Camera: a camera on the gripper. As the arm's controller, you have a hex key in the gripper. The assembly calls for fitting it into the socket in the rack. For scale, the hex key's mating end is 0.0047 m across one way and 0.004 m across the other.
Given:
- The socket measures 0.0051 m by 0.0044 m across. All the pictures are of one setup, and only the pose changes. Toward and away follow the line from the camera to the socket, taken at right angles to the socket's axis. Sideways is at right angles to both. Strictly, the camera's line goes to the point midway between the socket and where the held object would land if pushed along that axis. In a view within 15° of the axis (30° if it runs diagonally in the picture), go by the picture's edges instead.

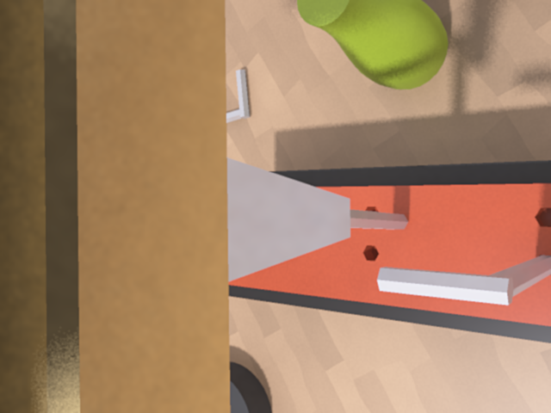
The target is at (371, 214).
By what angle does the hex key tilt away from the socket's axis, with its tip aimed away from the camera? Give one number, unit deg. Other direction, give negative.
0
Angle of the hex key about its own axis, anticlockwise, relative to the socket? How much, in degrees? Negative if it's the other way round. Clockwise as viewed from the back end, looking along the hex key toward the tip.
2
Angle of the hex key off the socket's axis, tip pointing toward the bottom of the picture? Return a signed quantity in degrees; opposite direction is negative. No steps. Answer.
2
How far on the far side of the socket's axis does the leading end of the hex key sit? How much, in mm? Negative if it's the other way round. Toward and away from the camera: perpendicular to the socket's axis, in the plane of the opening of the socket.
-8.7
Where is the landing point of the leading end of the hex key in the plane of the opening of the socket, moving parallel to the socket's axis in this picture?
(400, 222)
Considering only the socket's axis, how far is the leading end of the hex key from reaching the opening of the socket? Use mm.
0.4 mm

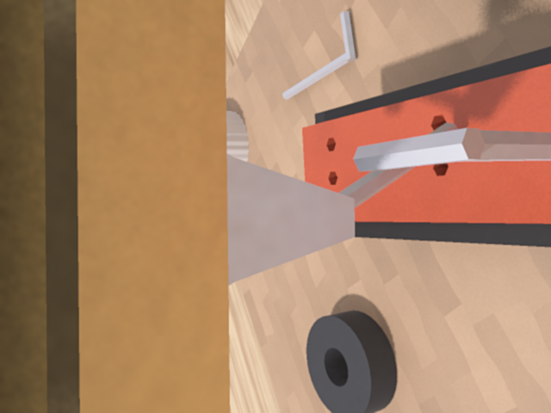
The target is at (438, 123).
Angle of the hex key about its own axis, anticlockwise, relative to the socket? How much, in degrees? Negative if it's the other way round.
-22
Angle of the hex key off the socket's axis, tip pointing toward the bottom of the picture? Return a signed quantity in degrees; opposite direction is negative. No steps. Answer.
-25
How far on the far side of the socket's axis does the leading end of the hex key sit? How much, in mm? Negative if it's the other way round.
-7.2
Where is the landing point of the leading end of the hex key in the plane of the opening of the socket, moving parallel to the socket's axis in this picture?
(461, 130)
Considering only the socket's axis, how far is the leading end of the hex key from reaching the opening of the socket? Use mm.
3.5 mm

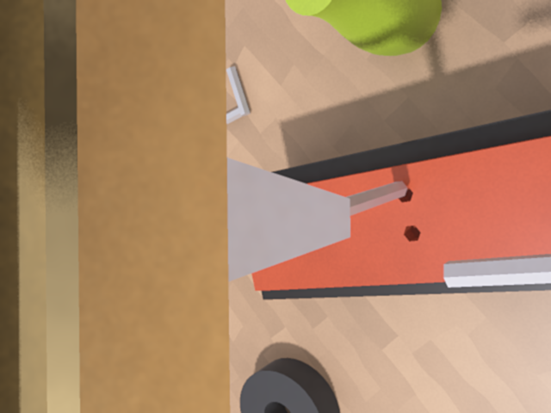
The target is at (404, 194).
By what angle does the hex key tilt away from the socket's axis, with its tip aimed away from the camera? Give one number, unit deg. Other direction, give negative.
0
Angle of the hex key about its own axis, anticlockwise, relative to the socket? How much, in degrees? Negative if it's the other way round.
-1
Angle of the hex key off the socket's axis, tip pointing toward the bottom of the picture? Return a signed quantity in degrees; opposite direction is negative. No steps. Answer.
0
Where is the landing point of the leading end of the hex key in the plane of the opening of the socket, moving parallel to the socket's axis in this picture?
(403, 187)
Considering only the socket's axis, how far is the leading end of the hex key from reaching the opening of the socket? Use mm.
2.3 mm

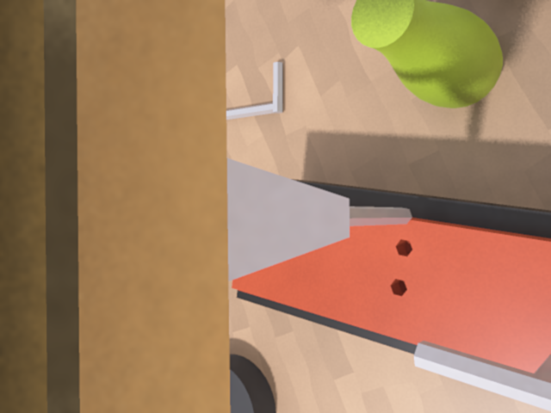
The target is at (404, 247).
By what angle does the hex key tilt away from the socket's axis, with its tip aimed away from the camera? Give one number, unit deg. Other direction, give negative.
0
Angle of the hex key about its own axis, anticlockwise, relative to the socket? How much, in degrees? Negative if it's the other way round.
-3
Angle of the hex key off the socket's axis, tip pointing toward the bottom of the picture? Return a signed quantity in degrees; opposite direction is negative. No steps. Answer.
0
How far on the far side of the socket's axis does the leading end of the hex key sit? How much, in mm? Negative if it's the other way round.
-1.3
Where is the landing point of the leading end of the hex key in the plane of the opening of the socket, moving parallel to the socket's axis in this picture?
(405, 215)
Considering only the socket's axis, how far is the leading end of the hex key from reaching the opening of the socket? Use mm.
1.0 mm

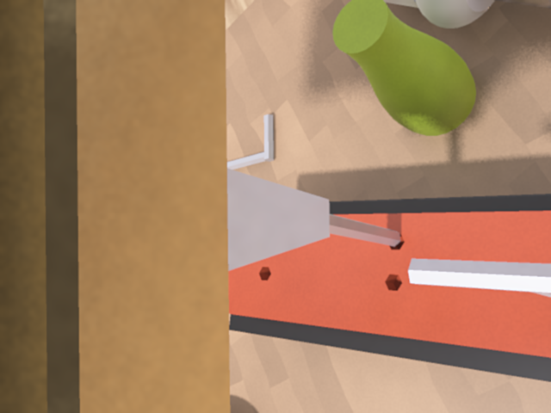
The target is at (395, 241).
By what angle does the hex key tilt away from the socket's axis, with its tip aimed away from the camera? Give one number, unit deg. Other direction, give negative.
-1
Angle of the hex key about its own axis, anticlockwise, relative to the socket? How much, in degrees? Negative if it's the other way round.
-18
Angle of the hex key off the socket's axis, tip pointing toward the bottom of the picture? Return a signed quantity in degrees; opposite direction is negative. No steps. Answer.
-2
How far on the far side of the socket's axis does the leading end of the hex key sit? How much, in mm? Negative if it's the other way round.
0.8
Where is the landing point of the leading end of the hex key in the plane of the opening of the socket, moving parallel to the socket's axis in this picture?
(394, 238)
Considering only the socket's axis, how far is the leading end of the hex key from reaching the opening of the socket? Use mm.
0.2 mm

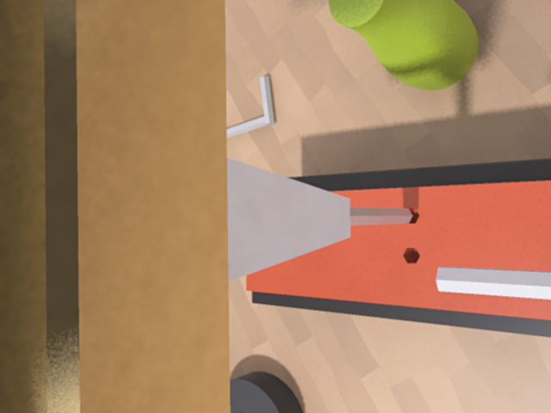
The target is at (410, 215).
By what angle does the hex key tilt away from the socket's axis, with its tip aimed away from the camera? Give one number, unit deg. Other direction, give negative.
0
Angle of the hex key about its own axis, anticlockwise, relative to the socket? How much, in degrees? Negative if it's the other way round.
0
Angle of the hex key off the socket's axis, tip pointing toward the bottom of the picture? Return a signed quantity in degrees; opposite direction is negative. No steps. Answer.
0
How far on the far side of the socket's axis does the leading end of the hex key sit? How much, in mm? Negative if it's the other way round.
0.0
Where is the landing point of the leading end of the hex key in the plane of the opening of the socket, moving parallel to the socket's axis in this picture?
(410, 215)
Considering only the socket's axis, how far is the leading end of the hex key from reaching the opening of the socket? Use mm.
4.1 mm

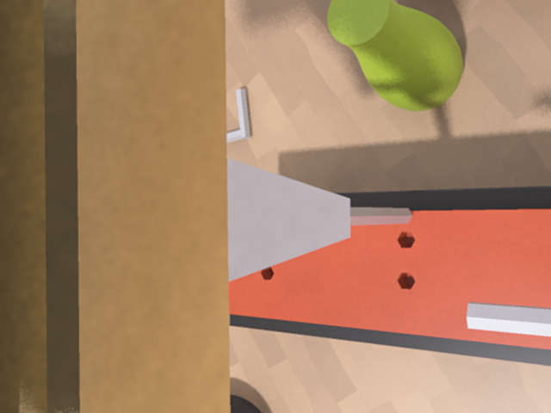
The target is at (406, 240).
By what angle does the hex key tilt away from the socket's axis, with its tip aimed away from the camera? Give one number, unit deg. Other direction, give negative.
-6
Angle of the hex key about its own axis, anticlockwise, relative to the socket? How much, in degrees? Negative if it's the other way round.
0
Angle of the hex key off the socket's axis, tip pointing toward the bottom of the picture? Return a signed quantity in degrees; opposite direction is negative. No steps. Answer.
-1
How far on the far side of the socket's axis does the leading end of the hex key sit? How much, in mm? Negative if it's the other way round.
0.2
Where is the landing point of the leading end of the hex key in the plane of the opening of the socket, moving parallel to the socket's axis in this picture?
(405, 215)
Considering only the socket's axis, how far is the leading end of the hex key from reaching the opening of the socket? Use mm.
0.4 mm

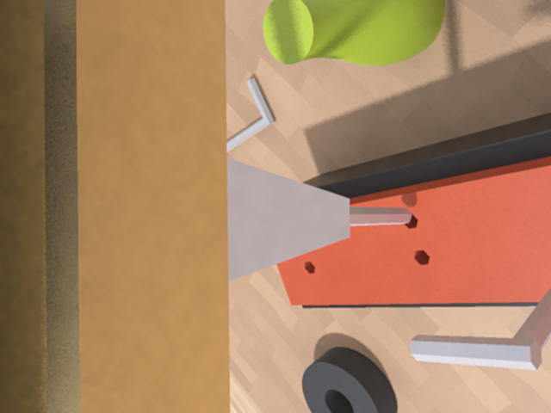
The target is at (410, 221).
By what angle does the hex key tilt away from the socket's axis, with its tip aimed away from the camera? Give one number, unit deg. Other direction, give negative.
16
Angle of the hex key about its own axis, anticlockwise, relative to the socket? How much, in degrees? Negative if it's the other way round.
1
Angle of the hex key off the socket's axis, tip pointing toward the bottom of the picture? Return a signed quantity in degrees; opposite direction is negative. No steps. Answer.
12
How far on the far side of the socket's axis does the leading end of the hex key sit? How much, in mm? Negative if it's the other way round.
-2.6
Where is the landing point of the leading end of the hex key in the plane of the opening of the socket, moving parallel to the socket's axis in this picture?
(412, 210)
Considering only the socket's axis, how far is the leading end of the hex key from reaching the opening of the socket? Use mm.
4.4 mm
